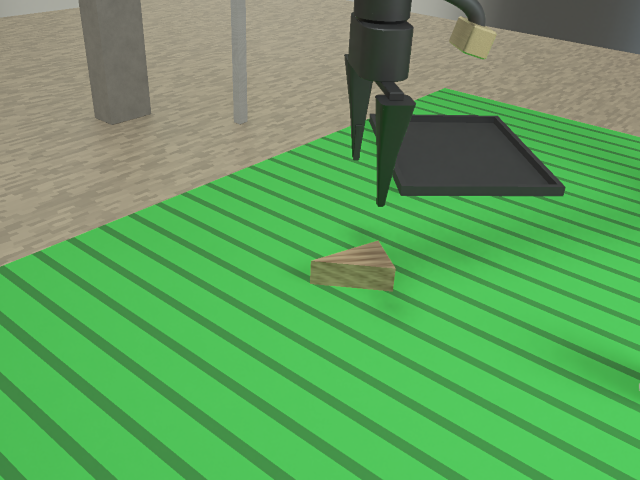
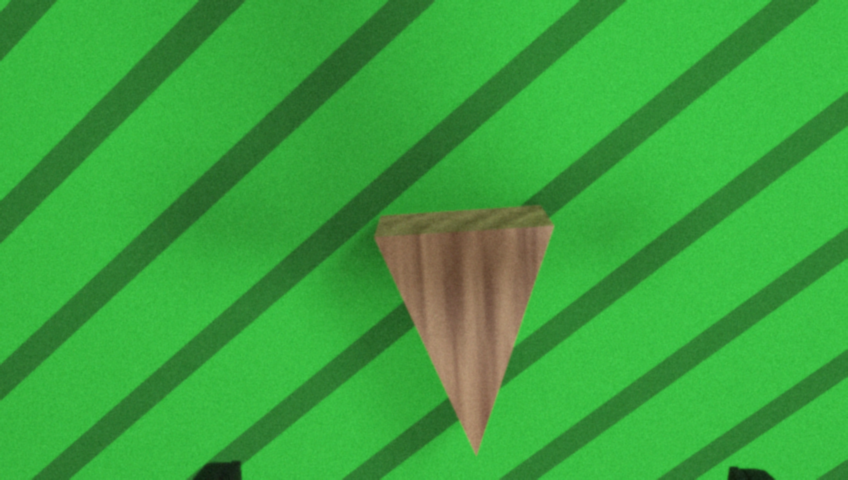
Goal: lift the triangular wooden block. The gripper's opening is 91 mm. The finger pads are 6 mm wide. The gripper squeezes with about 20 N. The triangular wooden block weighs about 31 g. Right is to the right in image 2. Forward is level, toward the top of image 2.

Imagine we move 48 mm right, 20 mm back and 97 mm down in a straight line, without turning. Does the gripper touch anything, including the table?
Yes
